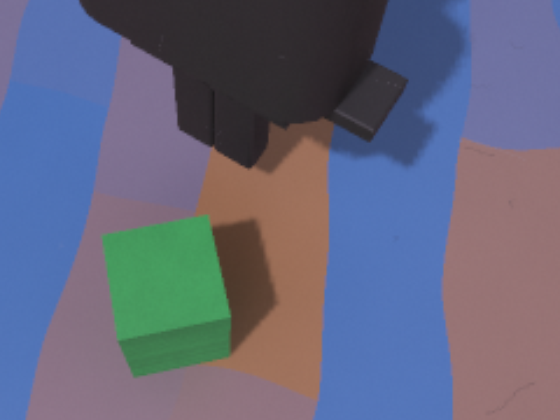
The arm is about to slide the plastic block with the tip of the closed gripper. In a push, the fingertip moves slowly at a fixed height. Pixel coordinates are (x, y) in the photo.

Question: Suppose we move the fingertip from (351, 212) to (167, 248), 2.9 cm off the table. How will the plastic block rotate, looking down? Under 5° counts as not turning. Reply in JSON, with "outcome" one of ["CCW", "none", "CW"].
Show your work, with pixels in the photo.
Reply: In the photo, it goes mostly left.
The center of mass is at (169, 300). Projected to the push's height, it's at (167, 290).
The push's line passes above the center of mass.
Pushing left, above the center of mass, turns it counterclockwise.
Answer: {"outcome": "CCW"}
